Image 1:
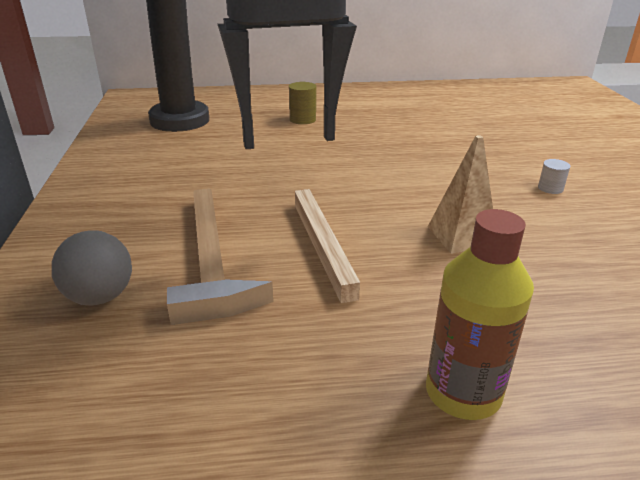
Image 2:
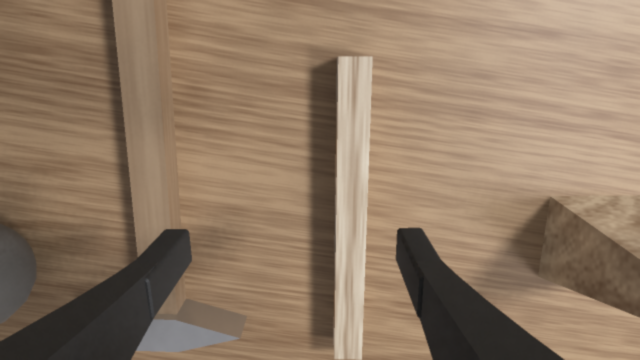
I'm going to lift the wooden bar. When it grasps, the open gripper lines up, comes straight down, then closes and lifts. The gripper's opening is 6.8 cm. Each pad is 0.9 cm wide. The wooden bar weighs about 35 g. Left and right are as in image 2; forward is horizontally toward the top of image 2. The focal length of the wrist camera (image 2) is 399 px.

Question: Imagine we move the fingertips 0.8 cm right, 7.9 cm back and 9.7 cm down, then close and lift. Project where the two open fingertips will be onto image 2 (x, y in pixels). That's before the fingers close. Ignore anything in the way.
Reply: (264, 294) and (374, 294)

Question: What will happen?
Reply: It's held firmly, and lifts cleanly.

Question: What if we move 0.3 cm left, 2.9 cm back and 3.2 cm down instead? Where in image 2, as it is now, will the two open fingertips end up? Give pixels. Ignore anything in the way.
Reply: (213, 276) and (371, 275)

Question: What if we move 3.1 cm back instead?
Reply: (199, 326) and (391, 325)
